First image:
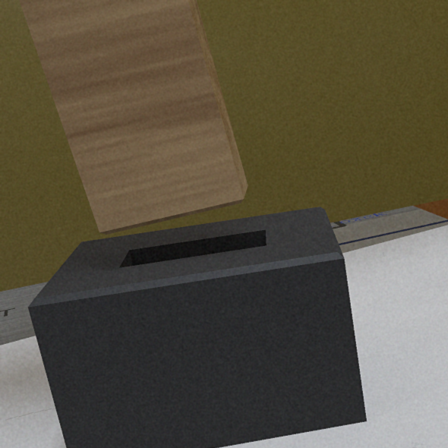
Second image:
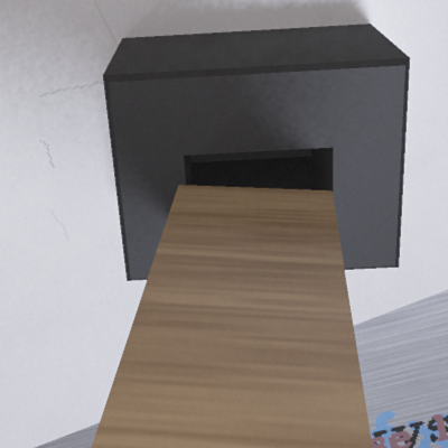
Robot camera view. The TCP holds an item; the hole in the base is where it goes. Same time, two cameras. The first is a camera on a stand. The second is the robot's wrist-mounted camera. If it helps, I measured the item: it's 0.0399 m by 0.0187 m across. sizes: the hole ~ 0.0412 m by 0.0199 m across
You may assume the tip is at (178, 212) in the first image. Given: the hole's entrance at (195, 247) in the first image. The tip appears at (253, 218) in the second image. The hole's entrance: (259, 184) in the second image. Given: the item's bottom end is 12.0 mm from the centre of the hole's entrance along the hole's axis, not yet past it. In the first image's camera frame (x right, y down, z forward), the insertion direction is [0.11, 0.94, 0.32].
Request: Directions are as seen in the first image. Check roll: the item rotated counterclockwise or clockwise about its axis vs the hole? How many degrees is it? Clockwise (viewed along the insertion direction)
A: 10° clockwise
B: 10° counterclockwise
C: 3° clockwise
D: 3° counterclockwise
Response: C

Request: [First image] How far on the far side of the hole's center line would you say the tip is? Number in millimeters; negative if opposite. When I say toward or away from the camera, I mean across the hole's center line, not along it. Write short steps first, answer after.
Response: The first image: tip at (178, 212), hole at (195, 247)
The second image: tip at (253, 218), hole at (259, 184)
Let g be the gap along the axis, d the offset away from the first image's camera, and s the offset to the right in the first image
s ≈ -2.9 mm
In the first image it looks 10.7 mm out along the axis: 0.97 g + 0.23 d = 10.7
In the second image it looks 8.5 mm out along the axis: 0.4 g - 0.92 d + 0.01 s = 8.5
Solving: g = 12.0 mm, d = -4.1 mm
=> -4.1

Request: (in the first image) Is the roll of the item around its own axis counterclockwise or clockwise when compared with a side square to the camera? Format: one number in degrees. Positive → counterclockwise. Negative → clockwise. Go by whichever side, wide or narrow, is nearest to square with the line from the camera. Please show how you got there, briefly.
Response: Across its tip, its midline runs from (112, 227) to (242, 197)
Square to the camera, that would run from (111, 230) to (242, 194)
So it's rolled about 11° clockwise
=> -11
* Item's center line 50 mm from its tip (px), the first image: (121, 30)
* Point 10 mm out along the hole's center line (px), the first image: (189, 214)
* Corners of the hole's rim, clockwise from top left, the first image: (129, 250), (265, 229), (266, 245), (118, 267)
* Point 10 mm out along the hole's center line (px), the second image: (262, 199)
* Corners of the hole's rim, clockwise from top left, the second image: (183, 155), (333, 147), (332, 212), (188, 220)
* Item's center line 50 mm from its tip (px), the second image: (244, 326)
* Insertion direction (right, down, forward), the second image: [0.00, -0.39, 0.92]
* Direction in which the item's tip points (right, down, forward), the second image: [0.10, -0.39, 0.91]
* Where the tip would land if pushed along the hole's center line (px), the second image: (251, 199)
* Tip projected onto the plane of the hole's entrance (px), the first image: (186, 252)

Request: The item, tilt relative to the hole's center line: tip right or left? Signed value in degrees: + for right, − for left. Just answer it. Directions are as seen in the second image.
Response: 6

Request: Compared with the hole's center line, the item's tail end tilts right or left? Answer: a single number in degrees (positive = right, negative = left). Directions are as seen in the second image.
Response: -6
